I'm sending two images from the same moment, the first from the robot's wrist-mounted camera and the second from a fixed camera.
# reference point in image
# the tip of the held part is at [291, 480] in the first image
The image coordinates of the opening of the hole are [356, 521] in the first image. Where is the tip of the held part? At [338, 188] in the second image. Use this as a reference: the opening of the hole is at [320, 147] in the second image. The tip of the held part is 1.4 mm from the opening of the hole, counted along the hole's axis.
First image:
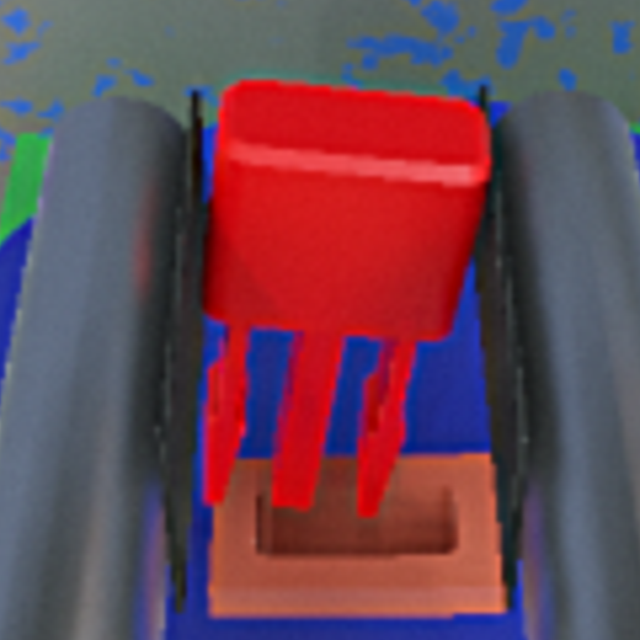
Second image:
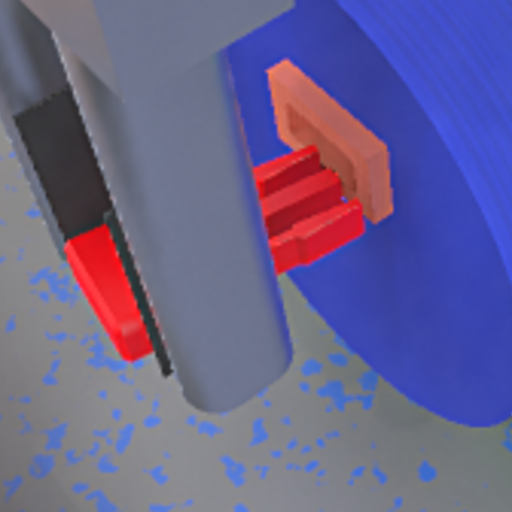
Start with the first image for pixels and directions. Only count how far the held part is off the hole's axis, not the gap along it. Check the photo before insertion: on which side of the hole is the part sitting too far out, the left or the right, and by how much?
The left, 6.1 mm

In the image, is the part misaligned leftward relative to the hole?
Yes

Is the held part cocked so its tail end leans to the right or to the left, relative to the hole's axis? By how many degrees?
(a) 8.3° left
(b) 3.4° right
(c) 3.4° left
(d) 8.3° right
d

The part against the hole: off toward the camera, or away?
away

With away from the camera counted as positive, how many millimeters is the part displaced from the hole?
4.2 mm

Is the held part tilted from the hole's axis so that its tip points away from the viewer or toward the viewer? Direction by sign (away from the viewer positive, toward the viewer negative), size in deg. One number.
1.1

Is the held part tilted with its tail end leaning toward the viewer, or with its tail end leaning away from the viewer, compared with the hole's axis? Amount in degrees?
1.1° toward
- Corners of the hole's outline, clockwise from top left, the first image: [256, 487], [456, 484], [460, 554], [253, 557]
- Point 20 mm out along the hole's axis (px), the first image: [356, 374]
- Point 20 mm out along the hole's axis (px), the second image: [223, 208]
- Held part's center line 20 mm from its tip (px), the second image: [232, 238]
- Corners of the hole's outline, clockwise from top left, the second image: [283, 99], [353, 161], [357, 196], [289, 134]
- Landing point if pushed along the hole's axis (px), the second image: [345, 184]
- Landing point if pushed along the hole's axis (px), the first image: [291, 489]
